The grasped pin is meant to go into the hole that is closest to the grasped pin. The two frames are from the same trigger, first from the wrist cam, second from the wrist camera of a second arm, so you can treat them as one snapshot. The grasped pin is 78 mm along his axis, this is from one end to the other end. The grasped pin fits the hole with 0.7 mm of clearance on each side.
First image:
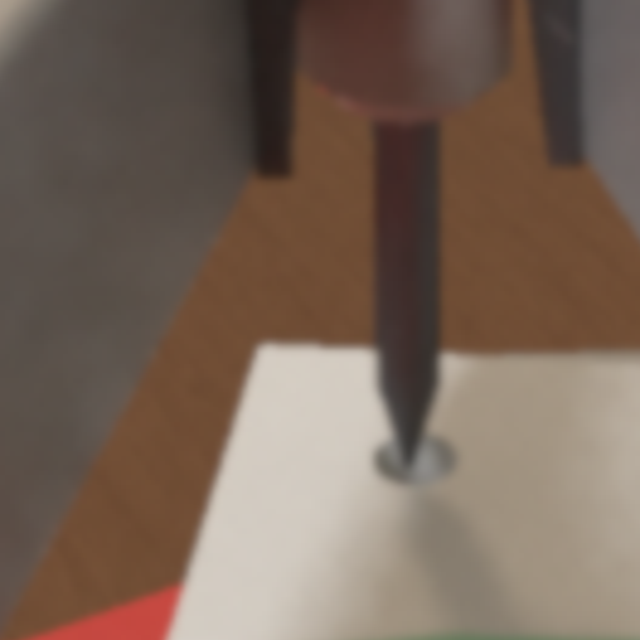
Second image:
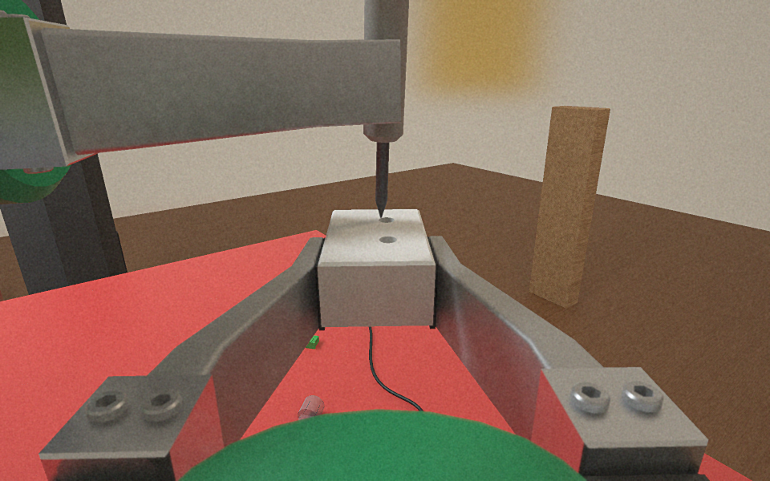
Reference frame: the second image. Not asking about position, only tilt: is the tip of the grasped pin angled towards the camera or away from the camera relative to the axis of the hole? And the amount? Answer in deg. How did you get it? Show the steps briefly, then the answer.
If it were straight, the grasped pin would be seen about 71° from end-on
It's seen about 70° from end-on
Its rear end leans 71 - 70 = 1° towards the camera, so its tip points away from the camera
=> away, 1°
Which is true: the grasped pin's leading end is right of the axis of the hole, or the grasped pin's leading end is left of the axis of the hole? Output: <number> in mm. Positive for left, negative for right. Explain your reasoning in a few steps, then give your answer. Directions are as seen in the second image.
Tip at (380, 217), hole at (386, 220)
Gap along the axis ≈ 0.8 mm
Pushed straight in, it lands at (380, 219)
Its miss has a component of 5.5 px left
Scale that way ≈ 2.92 px/mm
Offset = 5.5 / 2.92 = 1.9 mm
=> 1.9
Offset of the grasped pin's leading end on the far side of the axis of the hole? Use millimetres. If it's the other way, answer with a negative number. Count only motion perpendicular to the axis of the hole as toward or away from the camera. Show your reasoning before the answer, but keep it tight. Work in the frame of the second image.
The second image: tip at (380, 217), hole at (386, 220)
The first image: tip at (408, 466), hole at (415, 458)
Let g be the gap along the axis, d the offset away from the second image's camera, and s the offset to the right in the second image
s ≈ -1.9 mm
In the second image it looks 0.8 mm out along the axis: 0.94 g + 0.34 d = 0.8
In the first image it looks -0.4 mm across the axis (right is positive): -0.99 d + 0.16 s = -0.4
Solving: g = 0.8 mm, d = 0.1 mm
=> 0.1
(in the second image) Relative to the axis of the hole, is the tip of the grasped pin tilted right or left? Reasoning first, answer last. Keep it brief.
Tip at (380, 217)
50 mm back along its center line: (385, 59)
If it were straight, that would be at (379, 59)
The difference has a component of 5.3 px right
At about 3.35 px/mm, that's 5.3 / 3.35 = 1.6 mm
Its rear end leans asin(1.6 / 50) = 2° that way, so its tip points left
=> left
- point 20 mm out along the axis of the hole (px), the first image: (406, 184)
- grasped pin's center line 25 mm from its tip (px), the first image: (406, 108)
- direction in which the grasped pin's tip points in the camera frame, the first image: [0.01, 0.94, 0.35]
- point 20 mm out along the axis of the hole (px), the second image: (386, 162)
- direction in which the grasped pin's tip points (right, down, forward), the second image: [-0.03, 0.92, 0.39]
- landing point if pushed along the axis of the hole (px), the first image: (409, 477)
